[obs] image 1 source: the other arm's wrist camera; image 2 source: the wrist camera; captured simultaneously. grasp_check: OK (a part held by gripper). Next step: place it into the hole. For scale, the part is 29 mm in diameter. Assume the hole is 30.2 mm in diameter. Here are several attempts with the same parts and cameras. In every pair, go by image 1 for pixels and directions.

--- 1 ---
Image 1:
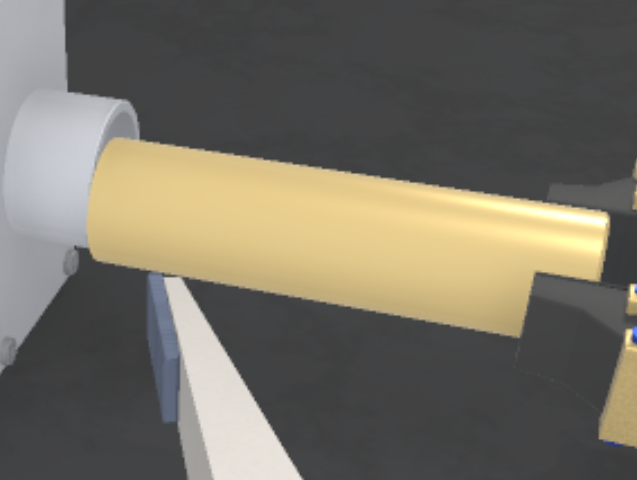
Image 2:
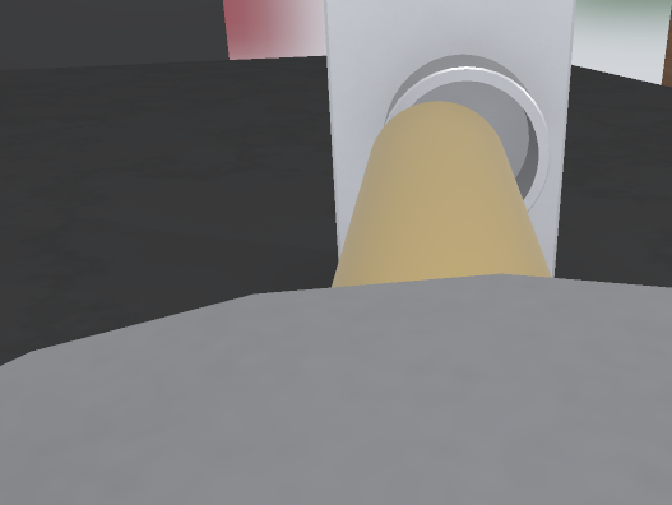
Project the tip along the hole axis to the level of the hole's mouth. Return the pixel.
(108, 199)
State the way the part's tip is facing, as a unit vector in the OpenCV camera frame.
[-0.94, -0.20, 0.26]

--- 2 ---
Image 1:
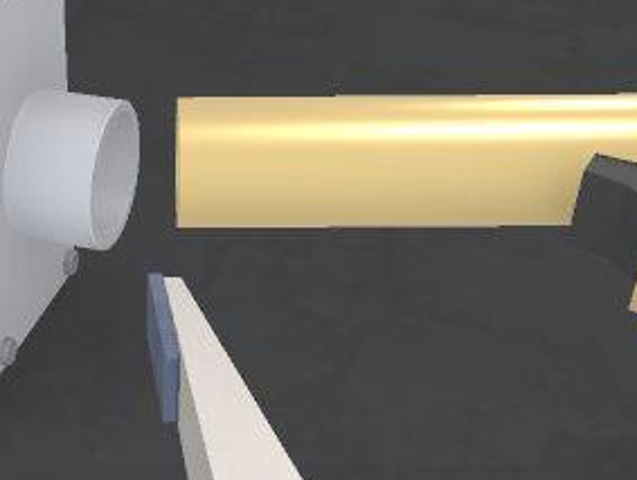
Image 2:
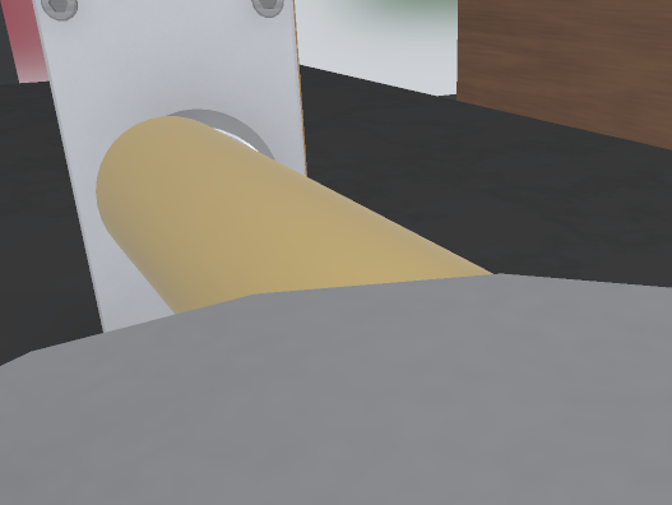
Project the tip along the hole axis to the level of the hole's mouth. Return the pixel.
(110, 152)
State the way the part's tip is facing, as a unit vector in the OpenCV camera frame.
[-1.00, 0.00, 0.01]

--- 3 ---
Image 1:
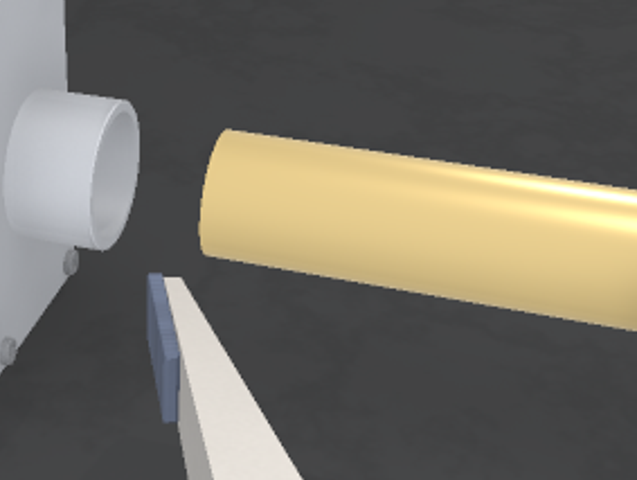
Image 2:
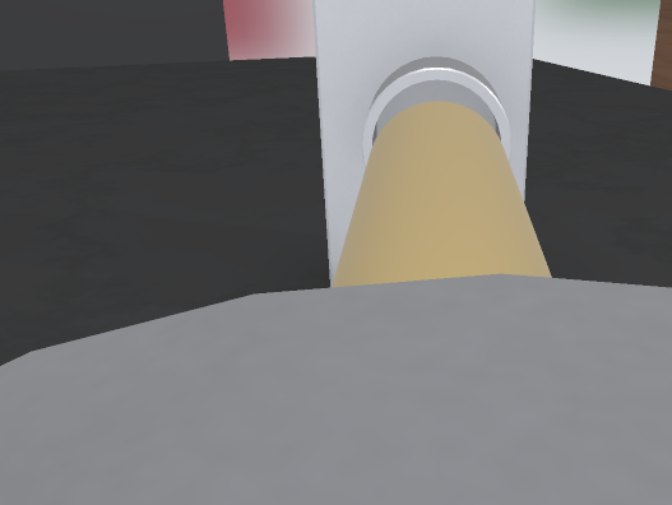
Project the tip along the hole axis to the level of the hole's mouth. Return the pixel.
(116, 176)
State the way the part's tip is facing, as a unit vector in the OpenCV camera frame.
[-0.94, -0.20, 0.26]

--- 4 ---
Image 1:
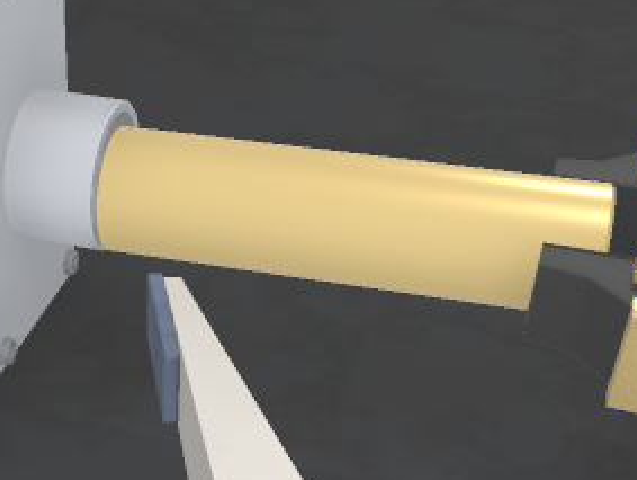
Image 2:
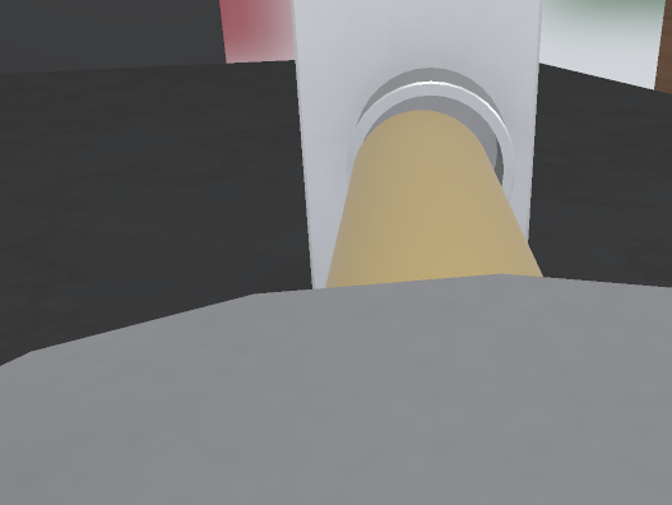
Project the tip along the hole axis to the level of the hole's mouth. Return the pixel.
(113, 188)
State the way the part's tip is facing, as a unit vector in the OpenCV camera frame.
[-0.95, -0.17, 0.25]

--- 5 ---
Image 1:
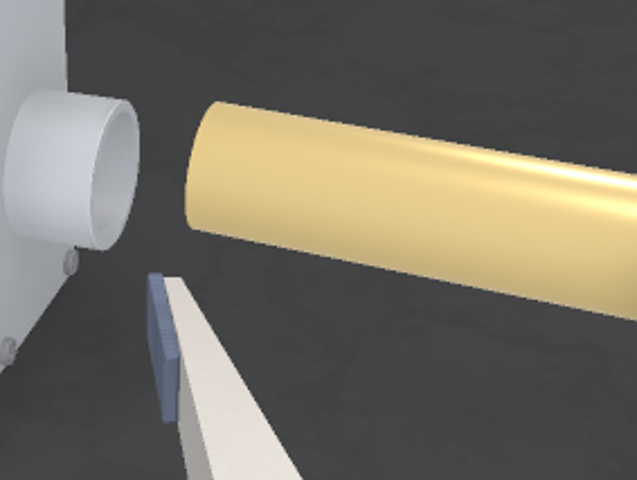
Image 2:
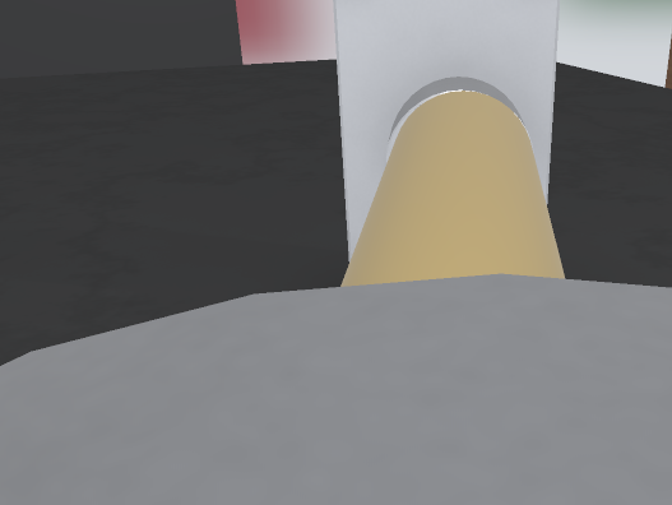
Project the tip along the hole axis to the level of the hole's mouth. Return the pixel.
(115, 151)
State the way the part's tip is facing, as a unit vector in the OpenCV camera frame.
[-0.93, -0.23, 0.28]

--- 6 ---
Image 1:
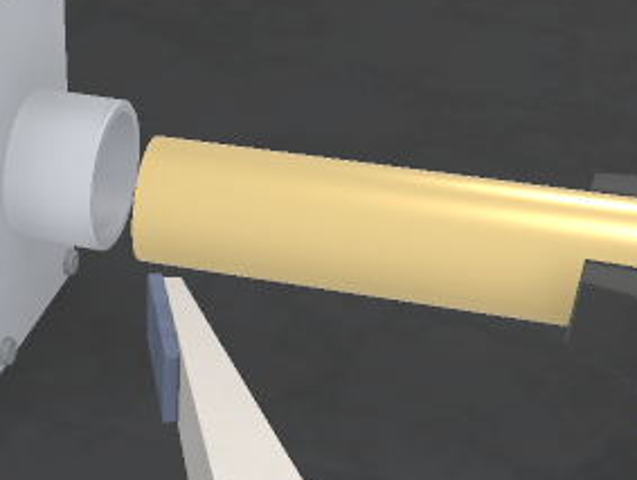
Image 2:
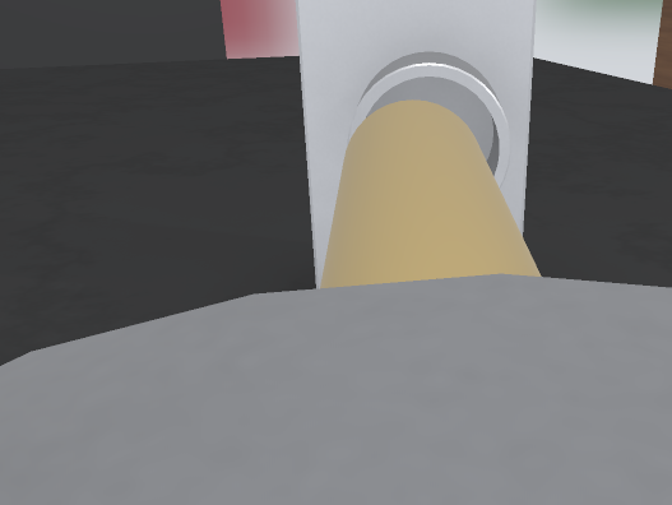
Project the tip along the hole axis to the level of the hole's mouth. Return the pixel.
(111, 192)
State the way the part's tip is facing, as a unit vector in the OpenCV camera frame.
[-0.96, -0.17, 0.22]
